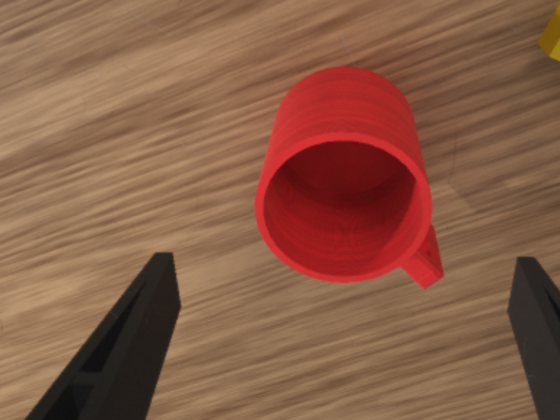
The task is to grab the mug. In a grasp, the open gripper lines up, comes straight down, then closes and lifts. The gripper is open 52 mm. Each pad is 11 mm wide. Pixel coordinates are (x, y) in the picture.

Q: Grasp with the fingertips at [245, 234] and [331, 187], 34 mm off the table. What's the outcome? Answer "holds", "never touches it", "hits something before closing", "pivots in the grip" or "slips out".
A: holds
